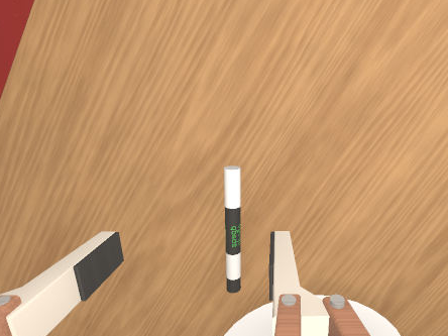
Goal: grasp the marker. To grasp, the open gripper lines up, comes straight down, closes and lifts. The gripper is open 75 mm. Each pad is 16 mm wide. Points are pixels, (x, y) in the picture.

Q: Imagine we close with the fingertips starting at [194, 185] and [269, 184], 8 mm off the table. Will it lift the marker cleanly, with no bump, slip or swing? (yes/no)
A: yes
